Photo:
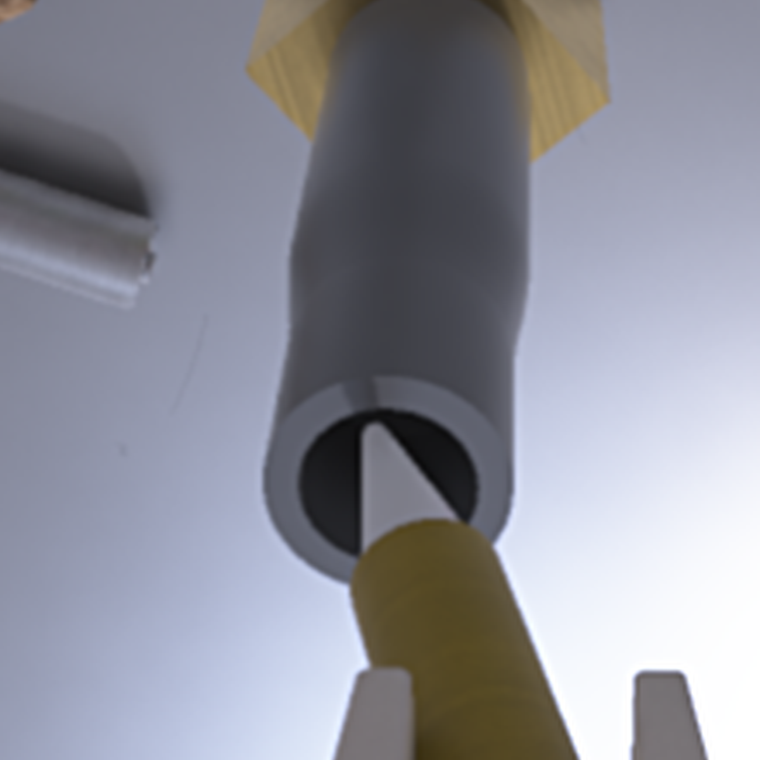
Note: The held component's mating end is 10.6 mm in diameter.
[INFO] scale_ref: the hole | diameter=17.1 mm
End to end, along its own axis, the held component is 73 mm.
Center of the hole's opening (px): [388, 487]
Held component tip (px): [374, 434]
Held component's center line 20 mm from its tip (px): [414, 547]
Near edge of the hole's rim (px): [397, 408]
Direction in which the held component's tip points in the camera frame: [-0.22, -0.53, 0.82]
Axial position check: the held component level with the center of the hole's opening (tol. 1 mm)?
Yes
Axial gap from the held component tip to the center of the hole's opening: 0 mm
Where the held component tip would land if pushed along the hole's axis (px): [375, 431]
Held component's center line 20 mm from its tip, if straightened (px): [361, 550]
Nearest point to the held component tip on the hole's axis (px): [388, 489]
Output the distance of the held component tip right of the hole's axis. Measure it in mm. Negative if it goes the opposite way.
-2
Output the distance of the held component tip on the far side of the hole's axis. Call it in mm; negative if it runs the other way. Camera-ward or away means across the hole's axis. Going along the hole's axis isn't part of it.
-6
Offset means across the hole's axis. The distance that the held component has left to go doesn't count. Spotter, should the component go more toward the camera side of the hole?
No
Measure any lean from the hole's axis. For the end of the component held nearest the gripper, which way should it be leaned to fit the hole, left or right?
left
